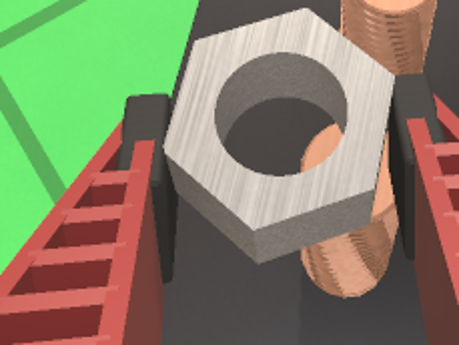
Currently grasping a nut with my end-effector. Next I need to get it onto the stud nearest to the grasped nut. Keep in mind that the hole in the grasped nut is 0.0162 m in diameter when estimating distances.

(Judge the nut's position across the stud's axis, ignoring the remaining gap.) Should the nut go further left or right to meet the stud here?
right

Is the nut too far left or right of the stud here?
left

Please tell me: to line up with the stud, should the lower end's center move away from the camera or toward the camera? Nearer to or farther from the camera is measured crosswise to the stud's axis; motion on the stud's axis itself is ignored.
Away

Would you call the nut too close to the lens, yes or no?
Yes

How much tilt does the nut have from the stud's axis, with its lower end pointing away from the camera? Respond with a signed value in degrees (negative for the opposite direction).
-2

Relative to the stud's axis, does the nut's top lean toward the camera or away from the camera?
Away
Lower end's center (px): (284, 153)
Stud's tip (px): (354, 169)
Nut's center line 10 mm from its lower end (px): (282, 123)
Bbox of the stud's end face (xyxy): [304, 122, 404, 219]
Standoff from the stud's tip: 13.5 mm
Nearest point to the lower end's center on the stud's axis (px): (357, 137)
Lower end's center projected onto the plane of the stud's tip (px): (285, 185)
